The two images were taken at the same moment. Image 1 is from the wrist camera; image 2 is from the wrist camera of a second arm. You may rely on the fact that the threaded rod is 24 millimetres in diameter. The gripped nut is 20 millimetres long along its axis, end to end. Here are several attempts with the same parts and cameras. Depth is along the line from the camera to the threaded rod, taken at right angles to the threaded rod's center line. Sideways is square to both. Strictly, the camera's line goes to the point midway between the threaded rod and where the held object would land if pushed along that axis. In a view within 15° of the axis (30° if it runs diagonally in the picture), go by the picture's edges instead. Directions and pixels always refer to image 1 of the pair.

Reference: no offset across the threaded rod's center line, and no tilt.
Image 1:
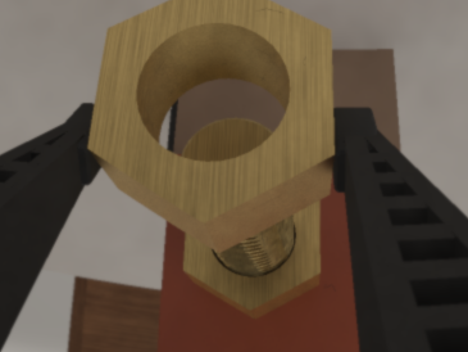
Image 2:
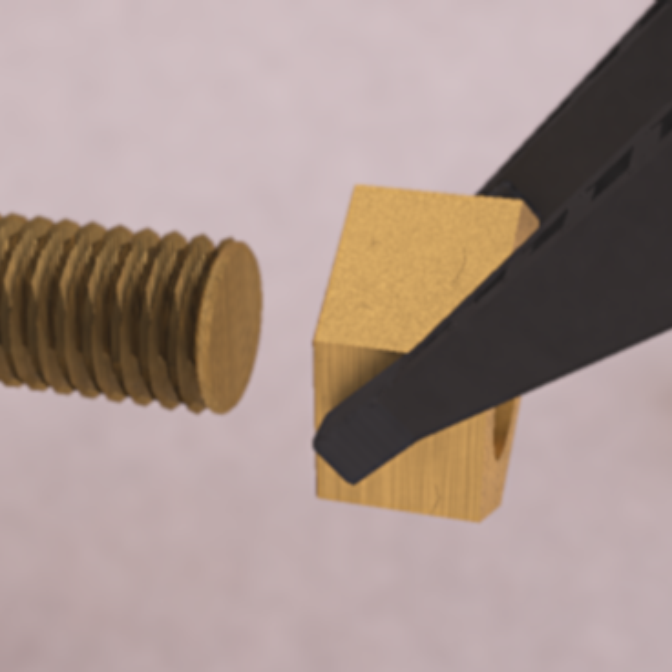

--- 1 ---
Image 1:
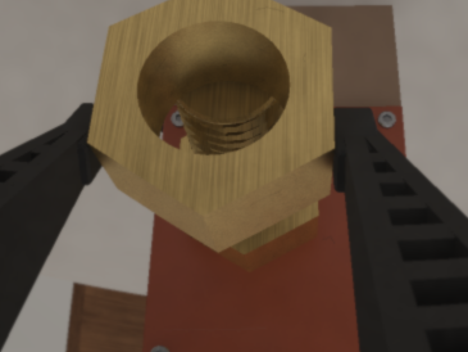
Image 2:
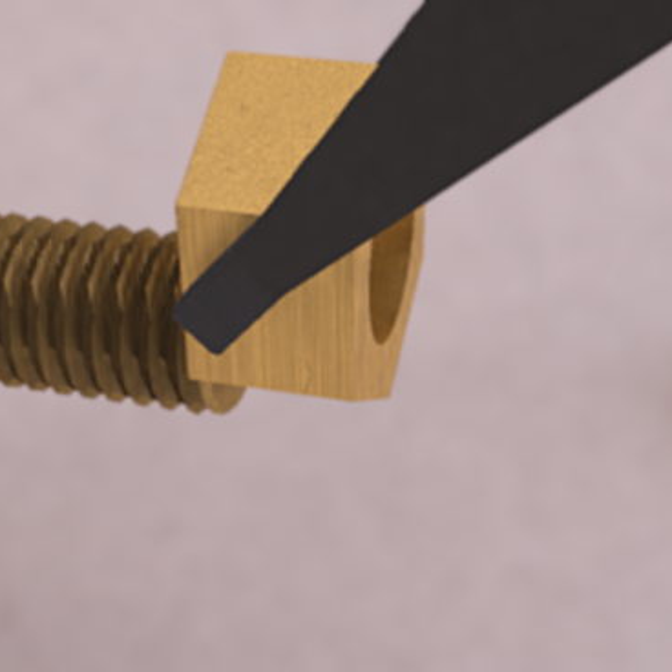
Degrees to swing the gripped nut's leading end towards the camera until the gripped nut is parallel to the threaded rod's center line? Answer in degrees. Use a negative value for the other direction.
0
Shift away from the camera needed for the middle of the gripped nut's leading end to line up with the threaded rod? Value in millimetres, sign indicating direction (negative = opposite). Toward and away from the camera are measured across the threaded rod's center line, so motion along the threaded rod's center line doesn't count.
+15.1
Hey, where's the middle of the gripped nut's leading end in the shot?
(225, 138)

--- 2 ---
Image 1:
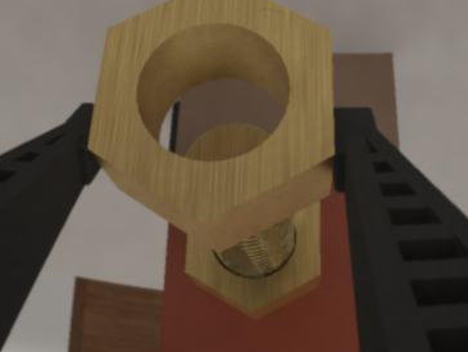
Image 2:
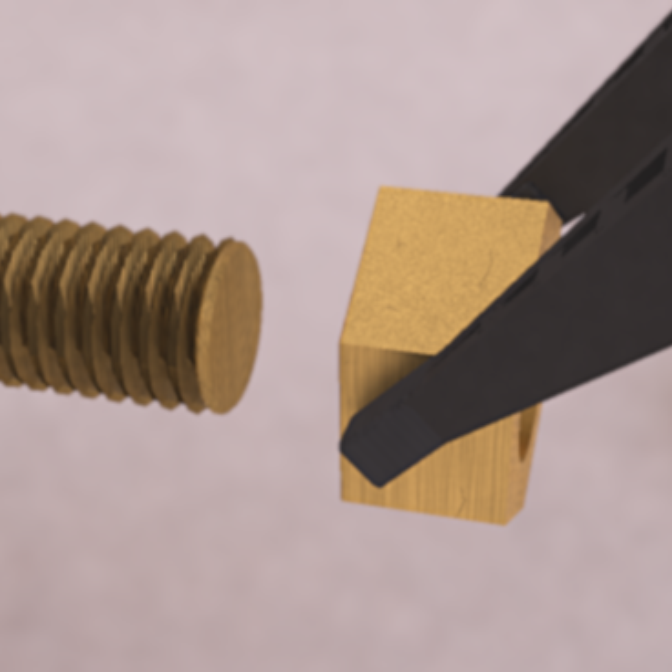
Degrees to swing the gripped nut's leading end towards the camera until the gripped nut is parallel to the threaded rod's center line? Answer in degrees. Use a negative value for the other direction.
0
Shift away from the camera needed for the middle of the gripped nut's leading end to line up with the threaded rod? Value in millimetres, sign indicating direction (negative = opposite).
+0.1
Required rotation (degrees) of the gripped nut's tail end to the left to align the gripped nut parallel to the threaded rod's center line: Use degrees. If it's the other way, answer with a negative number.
0
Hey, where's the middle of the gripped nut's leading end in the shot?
(225, 137)

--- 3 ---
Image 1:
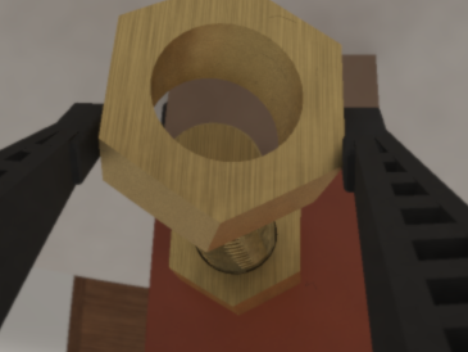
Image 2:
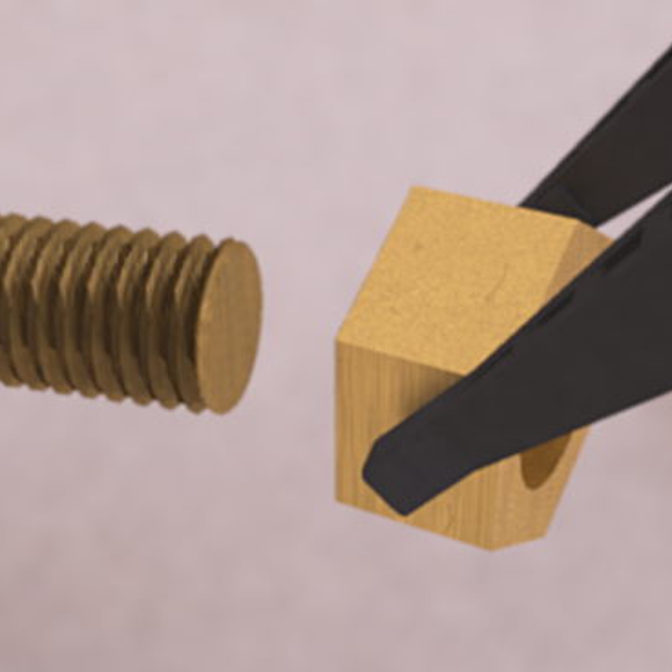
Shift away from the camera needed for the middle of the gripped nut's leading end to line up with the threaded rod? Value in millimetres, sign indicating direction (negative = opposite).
+3.1
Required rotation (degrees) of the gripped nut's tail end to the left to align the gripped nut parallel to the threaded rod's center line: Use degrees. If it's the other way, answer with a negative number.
+13
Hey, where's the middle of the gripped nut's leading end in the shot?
(213, 137)
